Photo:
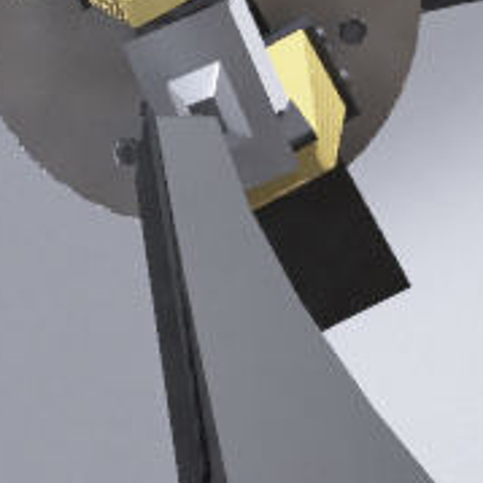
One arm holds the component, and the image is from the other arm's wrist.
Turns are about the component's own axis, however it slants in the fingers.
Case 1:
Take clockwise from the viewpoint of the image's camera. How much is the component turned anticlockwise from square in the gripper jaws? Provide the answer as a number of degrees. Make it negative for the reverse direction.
-5.0

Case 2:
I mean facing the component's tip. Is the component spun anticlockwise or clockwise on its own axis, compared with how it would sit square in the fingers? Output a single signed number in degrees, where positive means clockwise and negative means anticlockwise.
5.0

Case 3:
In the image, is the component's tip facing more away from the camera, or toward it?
toward
